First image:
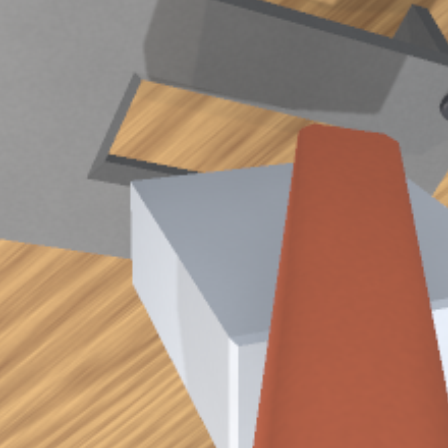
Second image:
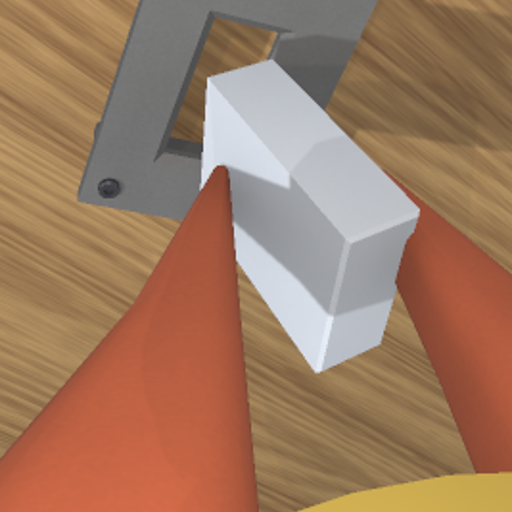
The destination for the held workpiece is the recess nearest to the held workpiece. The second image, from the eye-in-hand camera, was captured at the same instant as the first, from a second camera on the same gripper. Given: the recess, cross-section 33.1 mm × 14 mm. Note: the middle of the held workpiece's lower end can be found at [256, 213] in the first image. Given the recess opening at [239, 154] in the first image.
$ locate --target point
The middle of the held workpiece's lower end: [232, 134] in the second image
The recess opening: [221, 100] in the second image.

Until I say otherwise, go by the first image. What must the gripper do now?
Tilt the held workpiece's rear end 12° left and 18° away from the camera, pivoting on its leading end. Roll it 18° clockwise, as seen from its rear end. Then push it straight in.
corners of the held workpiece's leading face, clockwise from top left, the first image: [134, 183], [368, 156], [365, 240], [136, 275]
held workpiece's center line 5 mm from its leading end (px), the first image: [269, 228]
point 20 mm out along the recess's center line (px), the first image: [268, 257]
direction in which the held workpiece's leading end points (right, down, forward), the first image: [-0.41, -0.23, 0.88]
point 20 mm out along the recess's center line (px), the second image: [238, 159]
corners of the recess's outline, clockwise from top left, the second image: [216, 21], [283, 38], [226, 169], [164, 157]
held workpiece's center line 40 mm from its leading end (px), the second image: [359, 289]
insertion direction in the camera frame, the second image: [-0.11, -0.53, 0.84]
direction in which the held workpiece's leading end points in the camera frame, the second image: [-0.45, -0.56, 0.70]
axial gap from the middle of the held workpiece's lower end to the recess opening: 12.3 mm
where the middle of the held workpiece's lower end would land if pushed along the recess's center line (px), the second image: [222, 99]
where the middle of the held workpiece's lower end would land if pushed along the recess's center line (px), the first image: [239, 153]
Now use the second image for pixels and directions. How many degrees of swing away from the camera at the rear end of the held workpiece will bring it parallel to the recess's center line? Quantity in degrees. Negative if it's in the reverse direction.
-12
